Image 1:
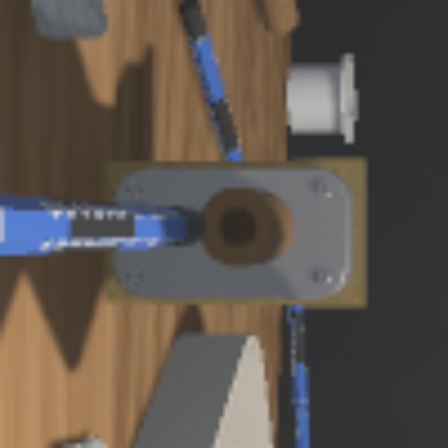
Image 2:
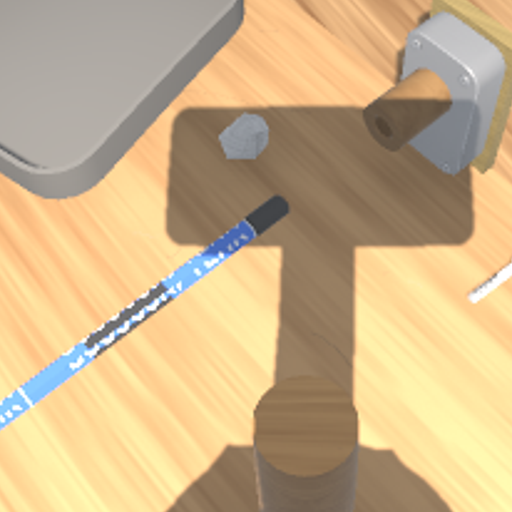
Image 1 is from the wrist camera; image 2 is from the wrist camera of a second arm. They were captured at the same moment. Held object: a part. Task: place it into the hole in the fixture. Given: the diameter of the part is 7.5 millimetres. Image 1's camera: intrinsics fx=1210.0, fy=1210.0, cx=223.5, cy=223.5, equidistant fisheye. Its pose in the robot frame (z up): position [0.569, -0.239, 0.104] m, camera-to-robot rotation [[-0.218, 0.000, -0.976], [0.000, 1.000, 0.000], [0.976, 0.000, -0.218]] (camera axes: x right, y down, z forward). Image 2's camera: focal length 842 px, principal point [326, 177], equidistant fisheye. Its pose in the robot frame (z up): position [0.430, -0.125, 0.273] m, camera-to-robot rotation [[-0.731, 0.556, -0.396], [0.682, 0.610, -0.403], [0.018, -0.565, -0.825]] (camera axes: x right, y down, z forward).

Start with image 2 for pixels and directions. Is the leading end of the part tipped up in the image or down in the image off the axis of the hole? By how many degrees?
0°
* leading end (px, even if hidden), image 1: [188, 226]
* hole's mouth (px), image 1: [237, 227]
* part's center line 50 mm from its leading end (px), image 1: [110, 225]
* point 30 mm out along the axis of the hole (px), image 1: [207, 227]
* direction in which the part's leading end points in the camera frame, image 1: [0.22, 0.00, 0.98]
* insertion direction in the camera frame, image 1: [0.22, 0.00, 0.98]
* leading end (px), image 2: [283, 202]
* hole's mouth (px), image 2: [382, 128]
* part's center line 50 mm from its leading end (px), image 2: [160, 295]
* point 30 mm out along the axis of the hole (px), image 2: [317, 177]
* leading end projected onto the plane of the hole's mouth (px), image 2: [381, 128]
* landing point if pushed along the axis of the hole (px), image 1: [235, 226]

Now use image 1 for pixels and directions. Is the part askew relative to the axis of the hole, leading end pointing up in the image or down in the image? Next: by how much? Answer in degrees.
0°

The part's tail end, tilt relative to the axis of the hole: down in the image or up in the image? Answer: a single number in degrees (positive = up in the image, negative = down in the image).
0
